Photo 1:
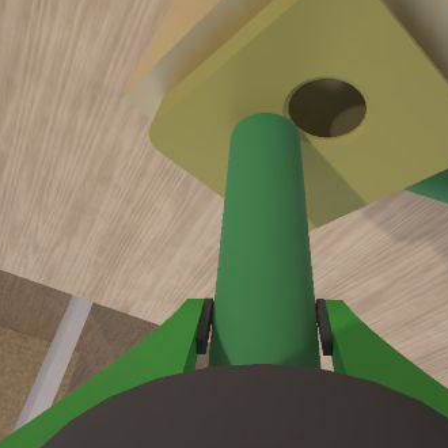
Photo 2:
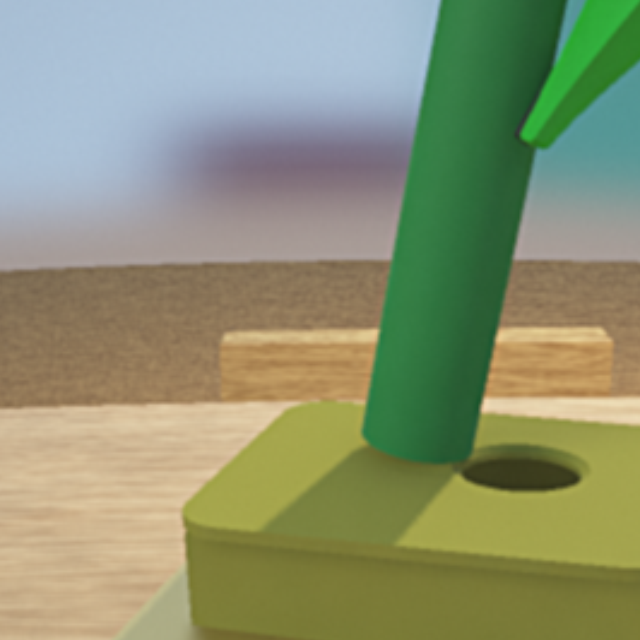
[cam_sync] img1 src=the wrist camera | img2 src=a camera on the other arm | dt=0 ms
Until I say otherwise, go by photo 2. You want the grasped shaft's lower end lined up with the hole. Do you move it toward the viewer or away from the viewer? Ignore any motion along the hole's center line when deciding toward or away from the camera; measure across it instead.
Toward
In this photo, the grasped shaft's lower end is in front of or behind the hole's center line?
Behind
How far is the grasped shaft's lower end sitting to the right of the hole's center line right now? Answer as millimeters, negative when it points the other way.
-26
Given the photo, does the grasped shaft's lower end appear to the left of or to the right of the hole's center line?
Left
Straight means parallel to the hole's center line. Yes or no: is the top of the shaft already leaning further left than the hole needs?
no
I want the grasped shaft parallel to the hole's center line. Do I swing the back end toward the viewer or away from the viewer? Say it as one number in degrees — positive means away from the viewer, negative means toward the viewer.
2
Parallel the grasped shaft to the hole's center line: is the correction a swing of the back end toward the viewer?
No
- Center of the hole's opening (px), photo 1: (326, 113)
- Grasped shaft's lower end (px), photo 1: (265, 142)
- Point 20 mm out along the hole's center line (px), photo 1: (324, 149)
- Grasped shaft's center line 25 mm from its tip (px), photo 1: (265, 182)
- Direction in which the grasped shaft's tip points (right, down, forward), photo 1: [0.02, -0.66, 0.75]
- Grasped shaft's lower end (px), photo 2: (417, 440)
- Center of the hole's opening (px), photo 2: (521, 466)
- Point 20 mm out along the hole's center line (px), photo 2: (524, 387)
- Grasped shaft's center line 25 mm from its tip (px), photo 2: (435, 345)
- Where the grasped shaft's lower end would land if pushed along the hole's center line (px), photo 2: (417, 450)
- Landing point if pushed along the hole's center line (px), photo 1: (266, 138)
